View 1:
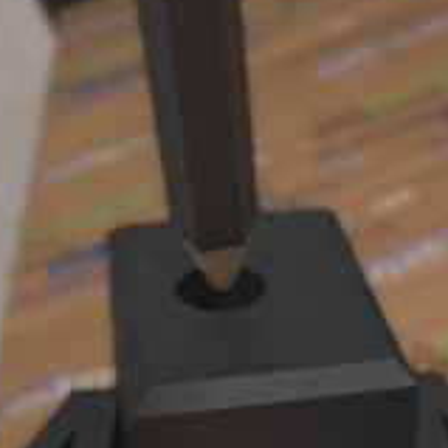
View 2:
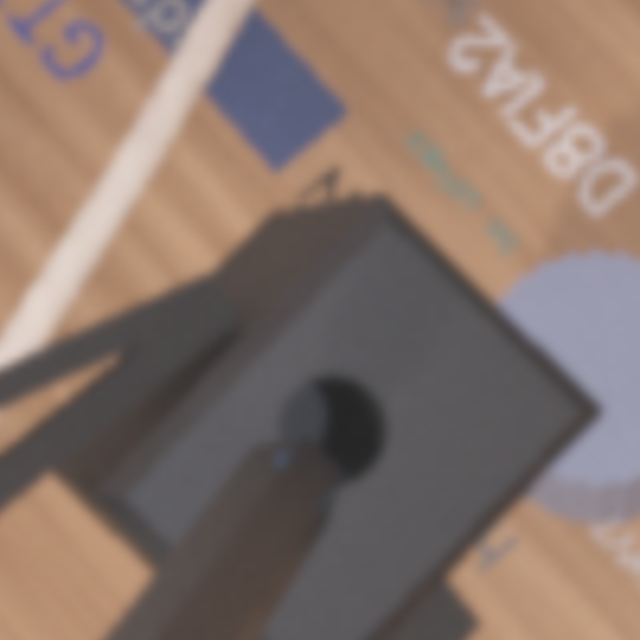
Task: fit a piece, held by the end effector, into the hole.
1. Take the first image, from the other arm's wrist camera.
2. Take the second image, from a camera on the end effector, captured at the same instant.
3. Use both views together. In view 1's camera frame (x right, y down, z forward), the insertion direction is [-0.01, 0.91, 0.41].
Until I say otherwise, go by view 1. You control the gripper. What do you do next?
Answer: Tilt the piece's tail end 3.6° right and 20.1° away from the camera, pivoting on its leading end. Shift the piece 2.4 mm away from the camera. Then guide it straight in.
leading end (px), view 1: [224, 297]
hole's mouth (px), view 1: [220, 287]
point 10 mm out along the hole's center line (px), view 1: [218, 196]
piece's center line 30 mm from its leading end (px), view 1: [196, 64]
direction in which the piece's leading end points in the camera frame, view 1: [0.03, 0.72, 0.70]
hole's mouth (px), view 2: [332, 430]
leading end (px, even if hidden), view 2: [312, 453]
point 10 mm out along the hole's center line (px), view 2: [355, 436]
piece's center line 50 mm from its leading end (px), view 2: [199, 617]
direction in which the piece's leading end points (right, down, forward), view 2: [0.24, -0.17, 0.95]
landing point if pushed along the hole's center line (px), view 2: [311, 453]
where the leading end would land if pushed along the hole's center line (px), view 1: [224, 300]
